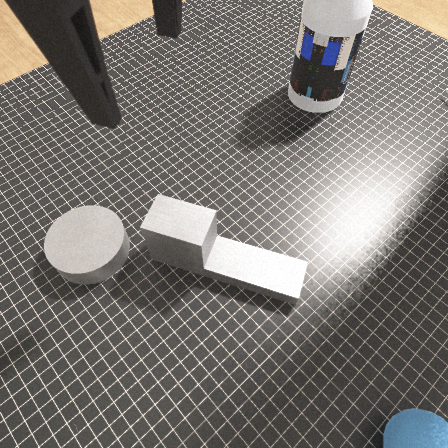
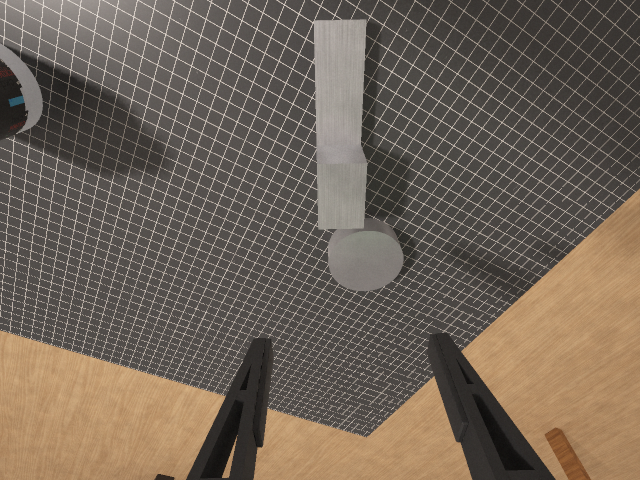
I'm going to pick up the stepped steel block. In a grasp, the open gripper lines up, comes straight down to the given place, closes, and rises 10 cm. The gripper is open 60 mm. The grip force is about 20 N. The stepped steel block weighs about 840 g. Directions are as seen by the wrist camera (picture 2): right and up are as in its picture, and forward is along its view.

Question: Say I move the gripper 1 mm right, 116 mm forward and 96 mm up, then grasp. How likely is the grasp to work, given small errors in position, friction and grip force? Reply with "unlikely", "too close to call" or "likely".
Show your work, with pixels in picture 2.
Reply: Open fingertips: (296, 163) and (380, 160)
Their height above the table: 17 mm
Way in: clear.
The fingers overlap it by 35 mm from their tips.
Width at the pads: 30 mm
Once gripped, the pads press on it head-on.
Weight: about 840 g
Center of mass: (339, 153), 7 mm horizontally from the middle of where it's gripped
The pads can hold that.
Answer: likely
